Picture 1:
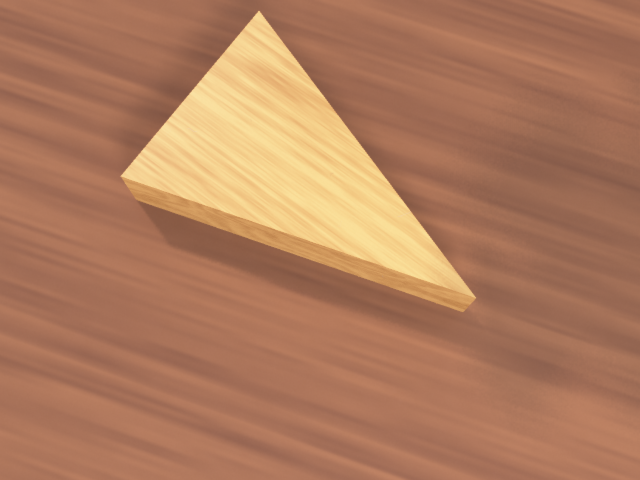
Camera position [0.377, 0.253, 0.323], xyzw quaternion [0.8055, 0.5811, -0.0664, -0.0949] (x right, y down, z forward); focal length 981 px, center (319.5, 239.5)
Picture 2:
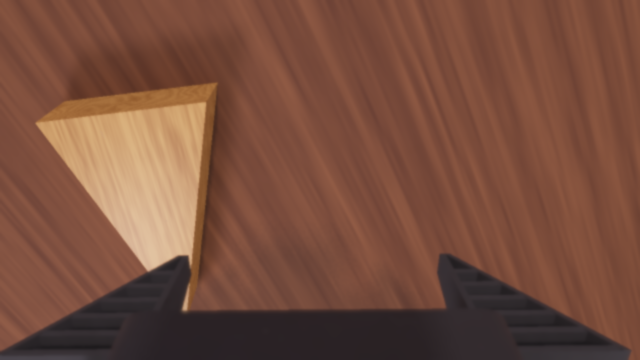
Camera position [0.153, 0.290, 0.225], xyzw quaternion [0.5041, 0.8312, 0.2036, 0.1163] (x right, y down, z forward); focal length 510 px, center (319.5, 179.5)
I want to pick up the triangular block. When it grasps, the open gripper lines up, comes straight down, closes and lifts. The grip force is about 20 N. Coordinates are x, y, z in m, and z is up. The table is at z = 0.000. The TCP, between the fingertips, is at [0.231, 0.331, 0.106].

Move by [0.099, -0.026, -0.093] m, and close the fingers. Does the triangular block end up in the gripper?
Yes.

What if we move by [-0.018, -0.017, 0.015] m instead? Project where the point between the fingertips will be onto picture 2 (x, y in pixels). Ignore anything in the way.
[286, 221]

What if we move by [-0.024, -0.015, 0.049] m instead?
[303, 300]

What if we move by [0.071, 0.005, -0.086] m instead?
[256, 267]

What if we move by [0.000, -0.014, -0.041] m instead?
[278, 178]

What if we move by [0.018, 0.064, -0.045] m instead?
[433, 289]

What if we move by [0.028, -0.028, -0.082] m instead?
[229, 173]

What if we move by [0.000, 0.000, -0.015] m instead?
[314, 235]

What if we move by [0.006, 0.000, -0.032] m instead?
[305, 222]
